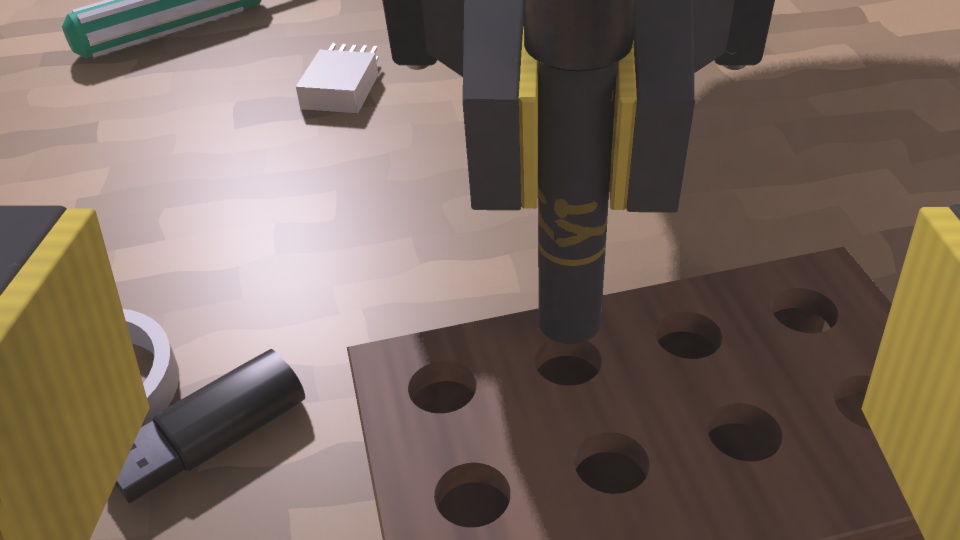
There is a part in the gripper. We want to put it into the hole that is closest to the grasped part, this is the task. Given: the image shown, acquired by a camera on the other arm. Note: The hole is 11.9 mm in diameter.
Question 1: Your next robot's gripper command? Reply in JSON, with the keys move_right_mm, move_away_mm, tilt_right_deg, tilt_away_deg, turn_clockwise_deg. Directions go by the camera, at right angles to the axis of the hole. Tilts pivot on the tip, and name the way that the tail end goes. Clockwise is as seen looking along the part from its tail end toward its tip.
{"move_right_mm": -0.1, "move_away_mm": 0.0, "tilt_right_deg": 0, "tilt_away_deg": 0, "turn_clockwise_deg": 0}
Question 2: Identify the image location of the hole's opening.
(567, 360)
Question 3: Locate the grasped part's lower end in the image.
(569, 321)
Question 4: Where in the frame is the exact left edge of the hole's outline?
(534, 358)
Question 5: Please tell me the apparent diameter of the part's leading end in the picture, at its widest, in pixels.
63
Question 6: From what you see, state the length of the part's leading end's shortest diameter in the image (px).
44
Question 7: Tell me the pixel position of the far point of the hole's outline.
(568, 335)
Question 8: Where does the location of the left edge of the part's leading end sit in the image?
(538, 320)
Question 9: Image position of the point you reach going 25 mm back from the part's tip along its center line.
(573, 205)
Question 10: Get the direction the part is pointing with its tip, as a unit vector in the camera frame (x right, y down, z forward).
[0.04, 0.74, 0.67]
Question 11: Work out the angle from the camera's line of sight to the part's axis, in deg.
45
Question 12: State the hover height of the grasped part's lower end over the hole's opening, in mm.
10
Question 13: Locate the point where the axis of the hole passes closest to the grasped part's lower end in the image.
(569, 321)
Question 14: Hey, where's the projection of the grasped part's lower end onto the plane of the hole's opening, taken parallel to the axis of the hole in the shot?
(568, 360)
